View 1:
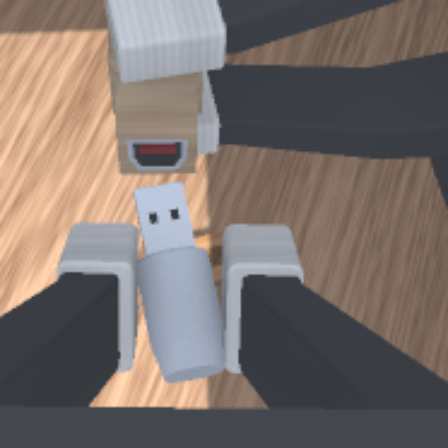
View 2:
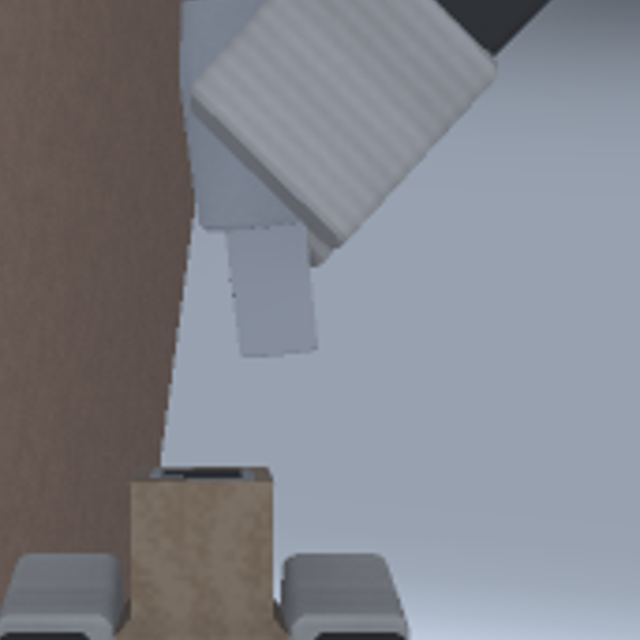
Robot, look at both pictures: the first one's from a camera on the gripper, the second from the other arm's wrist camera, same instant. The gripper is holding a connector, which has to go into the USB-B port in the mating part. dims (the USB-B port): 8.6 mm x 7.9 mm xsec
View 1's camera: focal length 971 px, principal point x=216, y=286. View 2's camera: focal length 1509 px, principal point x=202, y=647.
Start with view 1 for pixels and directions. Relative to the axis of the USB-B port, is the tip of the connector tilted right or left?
Left
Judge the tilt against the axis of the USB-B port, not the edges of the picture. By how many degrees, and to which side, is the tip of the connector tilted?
10° to the left
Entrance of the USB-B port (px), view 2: x=202, y=473
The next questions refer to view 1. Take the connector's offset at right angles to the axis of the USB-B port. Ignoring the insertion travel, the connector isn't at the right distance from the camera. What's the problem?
It's too close to the camera.
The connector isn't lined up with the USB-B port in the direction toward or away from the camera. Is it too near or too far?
Too near
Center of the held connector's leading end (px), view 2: x=277, y=347
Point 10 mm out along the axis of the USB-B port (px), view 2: x=202, y=369
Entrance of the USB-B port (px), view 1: x=157, y=154
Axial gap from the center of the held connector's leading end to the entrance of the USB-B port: 12.0 mm
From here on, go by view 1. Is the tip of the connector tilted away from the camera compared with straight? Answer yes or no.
no
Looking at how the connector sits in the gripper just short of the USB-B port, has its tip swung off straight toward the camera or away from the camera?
Its tip has swung 8° toward the camera.
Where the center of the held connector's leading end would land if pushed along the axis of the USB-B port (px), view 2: x=276, y=473
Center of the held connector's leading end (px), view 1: x=157, y=192
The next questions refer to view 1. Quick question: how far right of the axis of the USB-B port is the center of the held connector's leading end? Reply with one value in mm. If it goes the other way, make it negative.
-0.1
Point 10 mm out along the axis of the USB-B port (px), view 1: x=158, y=203
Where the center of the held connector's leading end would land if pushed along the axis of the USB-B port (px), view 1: x=156, y=131
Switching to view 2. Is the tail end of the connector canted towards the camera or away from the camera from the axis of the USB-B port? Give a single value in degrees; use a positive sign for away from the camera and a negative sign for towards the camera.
-10
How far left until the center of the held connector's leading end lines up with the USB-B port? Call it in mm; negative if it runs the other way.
+7.3
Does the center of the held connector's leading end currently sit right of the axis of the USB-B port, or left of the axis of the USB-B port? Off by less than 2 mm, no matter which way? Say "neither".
Right
